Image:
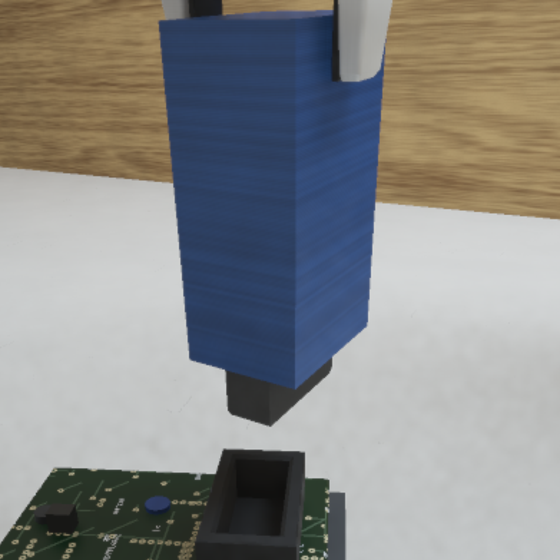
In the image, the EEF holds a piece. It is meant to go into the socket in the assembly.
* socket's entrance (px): (255, 491)
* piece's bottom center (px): (282, 393)
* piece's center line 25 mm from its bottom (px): (281, 294)
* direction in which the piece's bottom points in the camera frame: [0.03, 0.84, 0.54]
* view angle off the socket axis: 57 degrees
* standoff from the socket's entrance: 22.6 mm
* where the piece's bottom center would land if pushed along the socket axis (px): (282, 473)
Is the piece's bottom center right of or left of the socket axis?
right
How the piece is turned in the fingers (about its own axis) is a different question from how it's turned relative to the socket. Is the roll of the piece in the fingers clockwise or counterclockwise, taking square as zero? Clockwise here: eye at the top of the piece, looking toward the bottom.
clockwise
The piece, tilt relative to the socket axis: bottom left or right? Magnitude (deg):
1 degree right
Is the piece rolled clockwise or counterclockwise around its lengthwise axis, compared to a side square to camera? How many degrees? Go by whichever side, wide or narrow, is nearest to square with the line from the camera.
31 degrees clockwise
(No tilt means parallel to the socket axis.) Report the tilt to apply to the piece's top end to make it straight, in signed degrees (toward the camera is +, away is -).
-5°
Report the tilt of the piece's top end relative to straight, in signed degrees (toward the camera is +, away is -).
+5°
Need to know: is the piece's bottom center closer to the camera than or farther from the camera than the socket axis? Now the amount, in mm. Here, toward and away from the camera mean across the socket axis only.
8.0 mm farther
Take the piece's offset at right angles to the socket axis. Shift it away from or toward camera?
Toward
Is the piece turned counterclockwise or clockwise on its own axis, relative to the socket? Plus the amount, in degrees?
26 degrees clockwise
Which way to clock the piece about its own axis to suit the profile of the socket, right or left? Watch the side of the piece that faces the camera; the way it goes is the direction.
right
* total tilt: 5 degrees
